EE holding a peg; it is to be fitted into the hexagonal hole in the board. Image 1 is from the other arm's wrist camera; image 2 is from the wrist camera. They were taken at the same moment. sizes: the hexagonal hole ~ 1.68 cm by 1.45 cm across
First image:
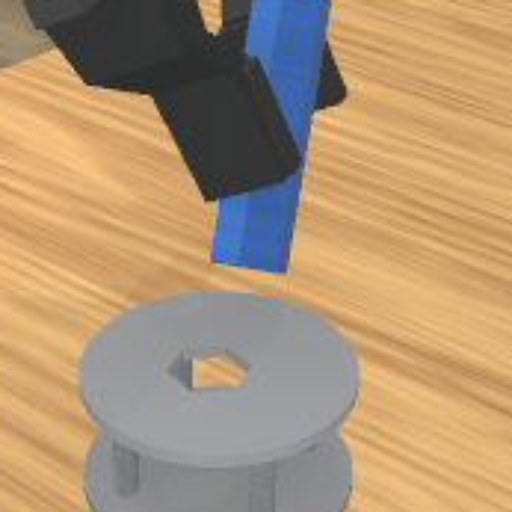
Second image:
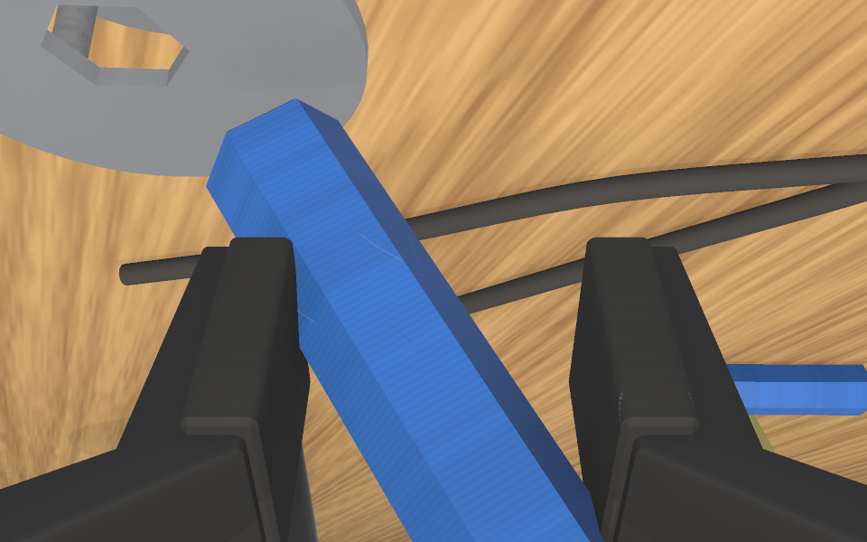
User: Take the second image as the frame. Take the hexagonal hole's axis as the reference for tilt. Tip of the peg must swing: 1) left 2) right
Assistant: 2
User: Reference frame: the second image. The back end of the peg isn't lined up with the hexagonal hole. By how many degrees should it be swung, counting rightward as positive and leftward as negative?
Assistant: -29.5°
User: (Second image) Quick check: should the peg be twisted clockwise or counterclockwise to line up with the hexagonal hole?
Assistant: clockwise
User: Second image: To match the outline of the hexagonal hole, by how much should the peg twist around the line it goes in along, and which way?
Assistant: Clockwise, 2.7°.
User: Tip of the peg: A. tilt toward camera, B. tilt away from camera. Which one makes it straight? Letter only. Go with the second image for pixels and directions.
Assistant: A
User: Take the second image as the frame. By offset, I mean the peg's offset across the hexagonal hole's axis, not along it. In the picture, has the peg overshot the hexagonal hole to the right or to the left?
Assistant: It has overshot to the right.
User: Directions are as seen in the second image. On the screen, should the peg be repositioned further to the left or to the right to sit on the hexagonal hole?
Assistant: It should be repositioned further to the left.
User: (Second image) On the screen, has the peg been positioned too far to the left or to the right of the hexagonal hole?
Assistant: It has been positioned too far to the right.
